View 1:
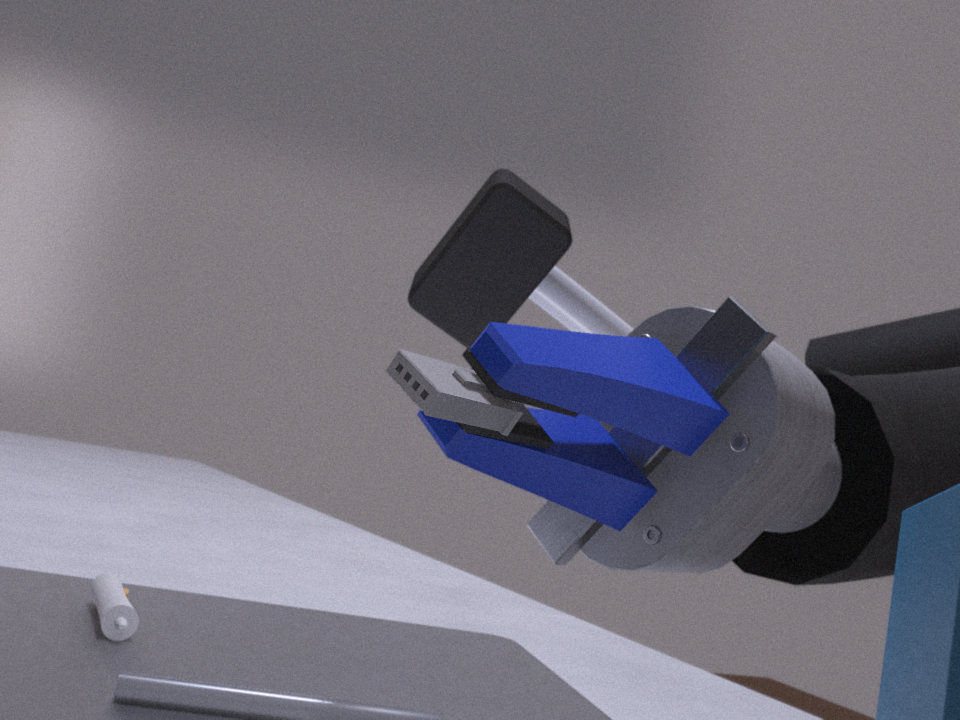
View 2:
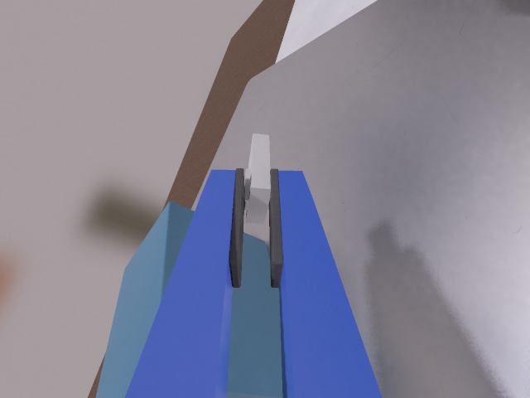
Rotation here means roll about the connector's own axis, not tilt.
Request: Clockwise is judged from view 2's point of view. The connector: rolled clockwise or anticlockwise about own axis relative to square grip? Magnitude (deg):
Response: 7 degrees clockwise
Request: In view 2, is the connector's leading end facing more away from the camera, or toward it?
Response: Away
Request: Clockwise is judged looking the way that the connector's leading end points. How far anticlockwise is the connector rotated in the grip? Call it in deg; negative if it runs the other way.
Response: -7
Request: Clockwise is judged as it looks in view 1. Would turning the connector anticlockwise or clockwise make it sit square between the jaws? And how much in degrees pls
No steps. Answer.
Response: 7 degrees clockwise
